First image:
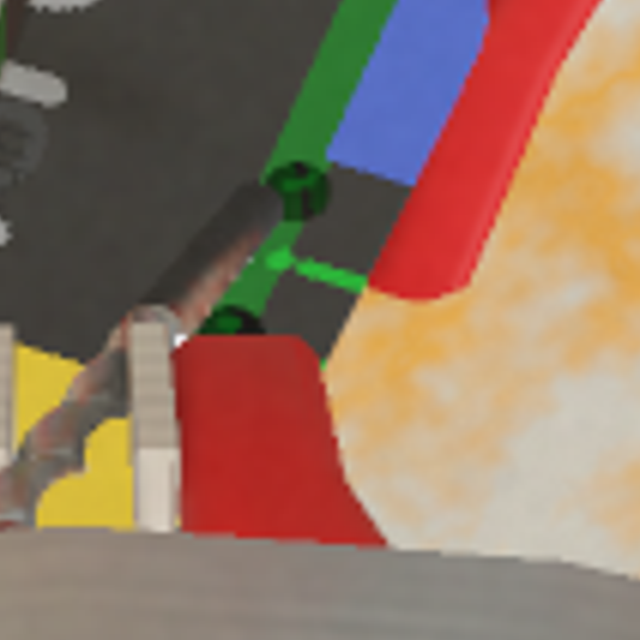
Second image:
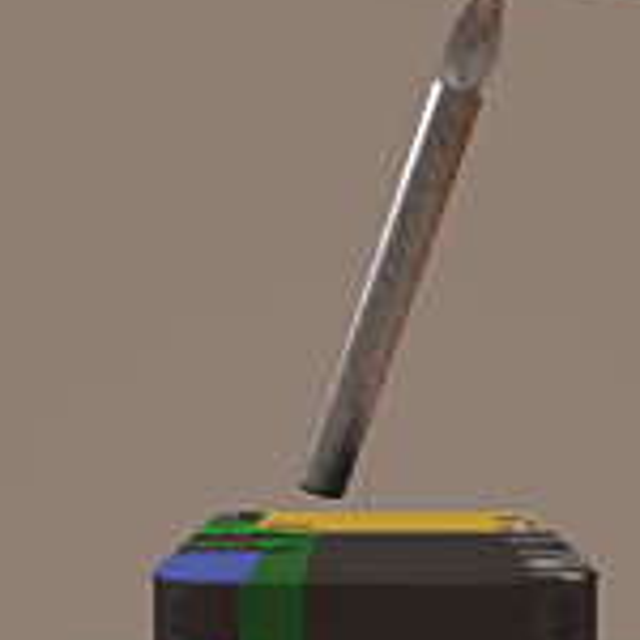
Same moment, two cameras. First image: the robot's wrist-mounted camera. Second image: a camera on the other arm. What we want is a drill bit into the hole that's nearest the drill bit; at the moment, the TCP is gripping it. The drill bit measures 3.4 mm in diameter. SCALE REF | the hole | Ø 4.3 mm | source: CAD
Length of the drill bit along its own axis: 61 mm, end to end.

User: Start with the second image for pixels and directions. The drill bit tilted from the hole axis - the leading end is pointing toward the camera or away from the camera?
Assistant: away
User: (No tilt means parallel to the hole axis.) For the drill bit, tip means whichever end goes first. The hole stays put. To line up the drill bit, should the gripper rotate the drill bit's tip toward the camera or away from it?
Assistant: Rotate the tip 9° toward the camera.
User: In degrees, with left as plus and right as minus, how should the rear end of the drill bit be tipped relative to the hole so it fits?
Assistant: +19°
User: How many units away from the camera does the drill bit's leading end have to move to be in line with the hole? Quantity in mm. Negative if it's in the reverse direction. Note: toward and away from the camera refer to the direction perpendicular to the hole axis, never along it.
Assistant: 0
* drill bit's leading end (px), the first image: (257, 205)
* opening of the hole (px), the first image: (295, 193)
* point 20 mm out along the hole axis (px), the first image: (319, 363)
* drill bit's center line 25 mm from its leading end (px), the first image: (161, 323)
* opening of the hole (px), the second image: (275, 548)
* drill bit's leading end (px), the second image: (318, 492)
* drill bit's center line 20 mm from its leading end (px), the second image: (420, 197)
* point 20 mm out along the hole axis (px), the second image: (273, 240)
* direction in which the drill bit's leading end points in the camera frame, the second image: [-0.33, 0.90, 0.28]
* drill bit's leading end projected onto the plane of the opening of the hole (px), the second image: (318, 549)
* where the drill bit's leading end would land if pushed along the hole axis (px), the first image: (254, 176)
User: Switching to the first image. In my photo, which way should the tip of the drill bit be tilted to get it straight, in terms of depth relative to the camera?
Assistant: Toward the camera
